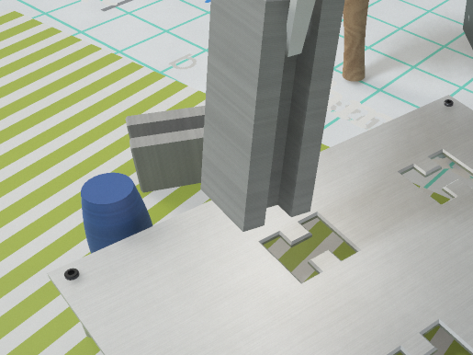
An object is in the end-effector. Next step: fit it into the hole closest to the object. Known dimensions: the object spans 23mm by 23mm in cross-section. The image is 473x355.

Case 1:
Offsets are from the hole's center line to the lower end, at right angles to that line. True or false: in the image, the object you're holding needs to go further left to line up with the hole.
False
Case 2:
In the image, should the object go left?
No
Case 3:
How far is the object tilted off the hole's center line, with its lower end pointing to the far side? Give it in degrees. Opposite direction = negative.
-6
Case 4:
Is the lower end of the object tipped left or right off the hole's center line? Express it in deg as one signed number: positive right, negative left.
-9
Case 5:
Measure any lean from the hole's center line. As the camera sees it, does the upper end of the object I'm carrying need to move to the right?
No
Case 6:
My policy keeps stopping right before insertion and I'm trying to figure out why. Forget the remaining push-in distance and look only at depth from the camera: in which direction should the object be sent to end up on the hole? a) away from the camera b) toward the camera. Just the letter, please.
a
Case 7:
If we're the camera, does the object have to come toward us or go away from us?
away from us
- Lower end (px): (255, 202)
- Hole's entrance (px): (309, 245)
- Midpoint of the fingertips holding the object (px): (268, 36)
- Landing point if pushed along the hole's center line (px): (262, 268)
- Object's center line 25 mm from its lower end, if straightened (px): (248, 133)
